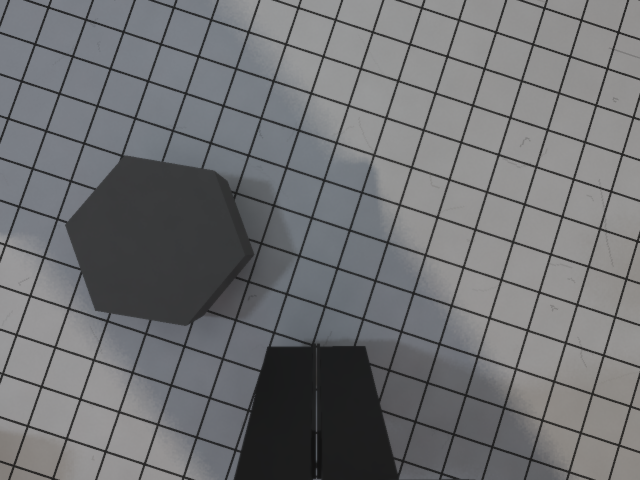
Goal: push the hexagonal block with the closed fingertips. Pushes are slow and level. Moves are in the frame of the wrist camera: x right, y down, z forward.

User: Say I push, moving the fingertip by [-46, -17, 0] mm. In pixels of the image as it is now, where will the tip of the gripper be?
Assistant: [160, 306]

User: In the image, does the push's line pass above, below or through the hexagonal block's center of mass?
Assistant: Below it

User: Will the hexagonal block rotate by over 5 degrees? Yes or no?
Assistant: Yes

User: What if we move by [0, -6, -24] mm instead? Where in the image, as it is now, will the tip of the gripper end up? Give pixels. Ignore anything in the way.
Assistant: [315, 374]

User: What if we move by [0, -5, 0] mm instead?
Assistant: [316, 345]
